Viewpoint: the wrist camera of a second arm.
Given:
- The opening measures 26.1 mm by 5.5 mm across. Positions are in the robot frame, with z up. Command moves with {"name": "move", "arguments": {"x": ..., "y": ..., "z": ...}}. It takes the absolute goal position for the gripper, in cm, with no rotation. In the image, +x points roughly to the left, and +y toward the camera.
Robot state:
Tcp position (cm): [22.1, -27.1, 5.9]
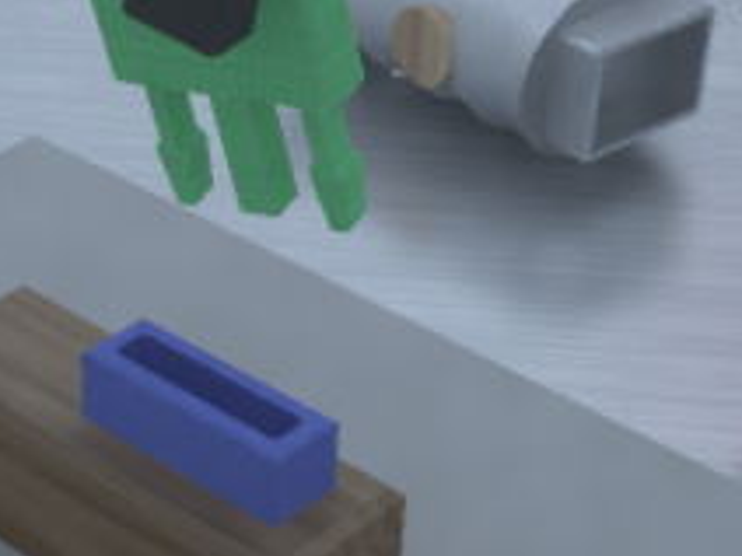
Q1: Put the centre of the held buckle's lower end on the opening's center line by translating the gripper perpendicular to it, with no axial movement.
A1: {"name": "move", "arguments": {"x": 22.7, "y": -27.7, "z": 5.9}}
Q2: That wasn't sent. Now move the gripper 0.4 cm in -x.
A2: {"name": "move", "arguments": {"x": 21.7, "y": -27.1, "z": 5.9}}
